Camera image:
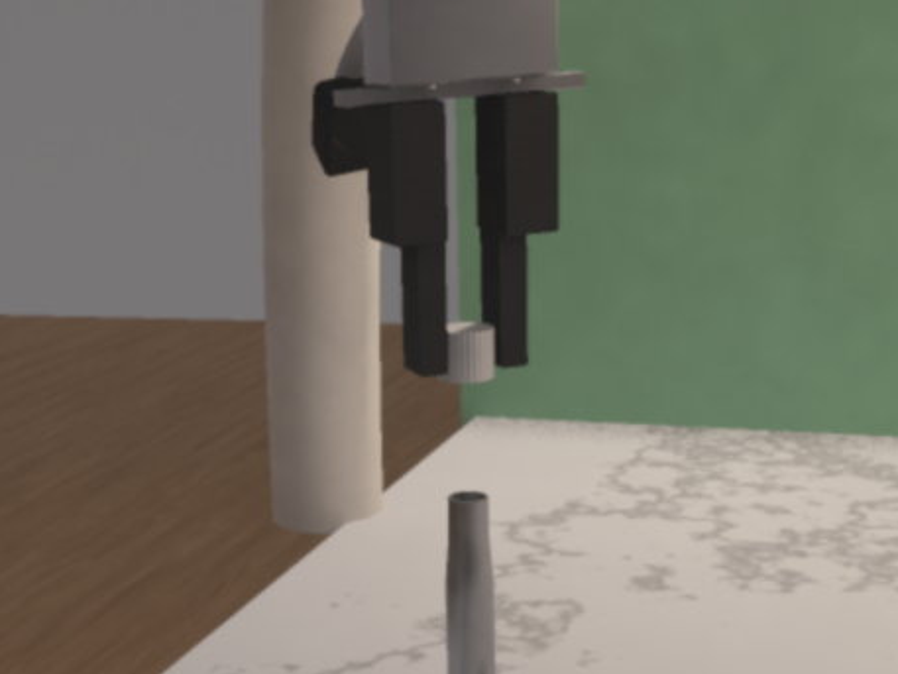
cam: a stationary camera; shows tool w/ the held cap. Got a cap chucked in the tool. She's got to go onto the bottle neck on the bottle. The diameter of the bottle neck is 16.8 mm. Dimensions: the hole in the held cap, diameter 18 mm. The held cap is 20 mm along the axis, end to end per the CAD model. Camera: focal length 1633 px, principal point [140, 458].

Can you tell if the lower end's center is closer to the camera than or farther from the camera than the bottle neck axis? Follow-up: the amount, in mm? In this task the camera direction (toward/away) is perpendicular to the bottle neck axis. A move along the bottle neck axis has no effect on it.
Can't tell exactly from this view: probably between 10.0 mm closer and 2.0 mm farther. I'd look again from closer, or from another side.
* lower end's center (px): [465, 377]
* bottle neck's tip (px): [468, 496]
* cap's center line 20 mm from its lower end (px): [464, 328]
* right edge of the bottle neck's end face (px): [488, 496]
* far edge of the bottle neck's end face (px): [467, 490]
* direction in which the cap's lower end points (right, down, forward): [0.07, 0.96, 0.25]
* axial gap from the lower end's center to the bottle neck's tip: 50.8 mm
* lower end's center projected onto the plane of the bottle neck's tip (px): [467, 496]
